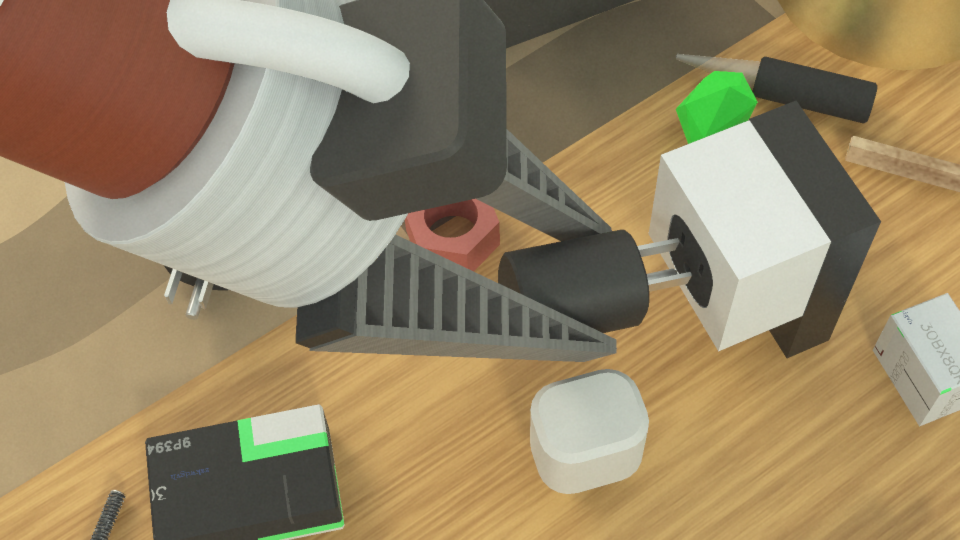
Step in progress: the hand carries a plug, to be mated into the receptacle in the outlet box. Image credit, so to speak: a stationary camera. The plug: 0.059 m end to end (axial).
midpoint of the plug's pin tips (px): (679, 267)
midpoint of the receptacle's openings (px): (689, 261)
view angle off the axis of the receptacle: 71.3 degrees
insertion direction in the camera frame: [0.91, -0.36, 0.18]
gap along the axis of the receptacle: 3.4 mm
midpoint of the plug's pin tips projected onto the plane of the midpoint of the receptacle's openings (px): (689, 263)

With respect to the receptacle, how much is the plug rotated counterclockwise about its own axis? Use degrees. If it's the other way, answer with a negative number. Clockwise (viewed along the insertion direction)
-6.4

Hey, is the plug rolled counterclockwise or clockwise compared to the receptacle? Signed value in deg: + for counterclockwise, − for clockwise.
-6.4

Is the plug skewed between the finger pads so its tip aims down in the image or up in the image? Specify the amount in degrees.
up, 14.9 degrees

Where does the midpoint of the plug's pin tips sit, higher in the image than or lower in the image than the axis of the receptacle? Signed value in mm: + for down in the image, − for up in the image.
+0.6
